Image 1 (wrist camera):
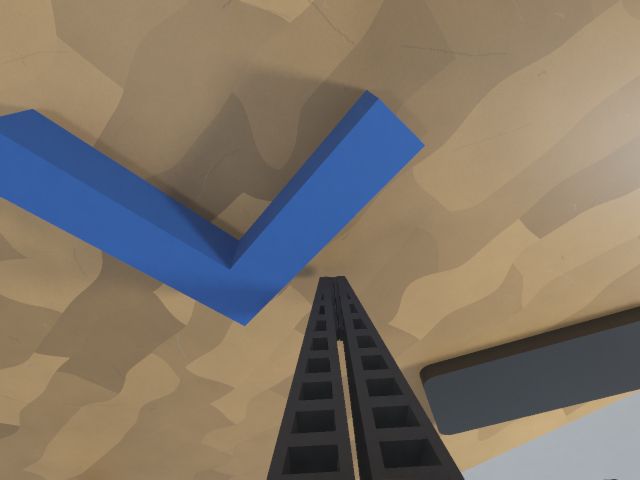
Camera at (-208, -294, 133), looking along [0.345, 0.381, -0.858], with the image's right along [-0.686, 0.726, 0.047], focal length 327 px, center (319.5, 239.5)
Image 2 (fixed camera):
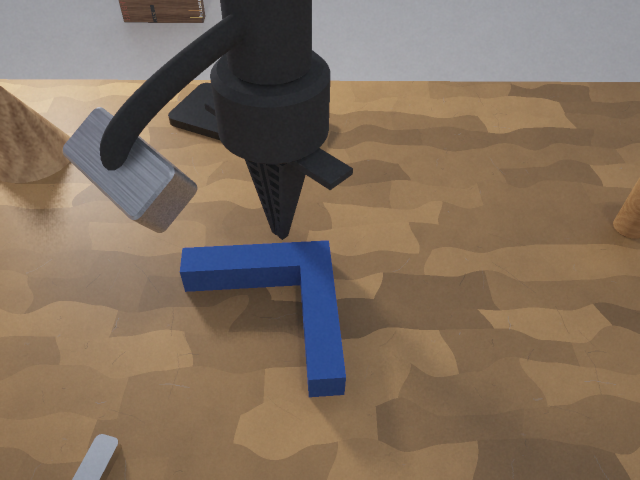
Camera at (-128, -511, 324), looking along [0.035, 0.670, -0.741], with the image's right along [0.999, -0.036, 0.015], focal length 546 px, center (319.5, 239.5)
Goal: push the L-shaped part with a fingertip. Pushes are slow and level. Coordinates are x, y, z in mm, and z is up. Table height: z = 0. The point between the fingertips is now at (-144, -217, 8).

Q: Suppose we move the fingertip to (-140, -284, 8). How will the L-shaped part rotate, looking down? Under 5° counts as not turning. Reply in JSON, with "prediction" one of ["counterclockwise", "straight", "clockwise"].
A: {"prediction": "straight"}

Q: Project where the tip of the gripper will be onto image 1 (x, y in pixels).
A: (208, 202)

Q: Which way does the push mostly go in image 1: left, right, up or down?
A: left

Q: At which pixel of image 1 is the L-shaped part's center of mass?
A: (221, 217)

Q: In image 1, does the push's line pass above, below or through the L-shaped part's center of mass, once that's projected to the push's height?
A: Through it

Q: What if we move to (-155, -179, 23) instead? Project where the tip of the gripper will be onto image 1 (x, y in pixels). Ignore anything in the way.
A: (408, 330)

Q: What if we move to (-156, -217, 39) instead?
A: (358, 314)

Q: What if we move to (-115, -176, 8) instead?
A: (347, 351)
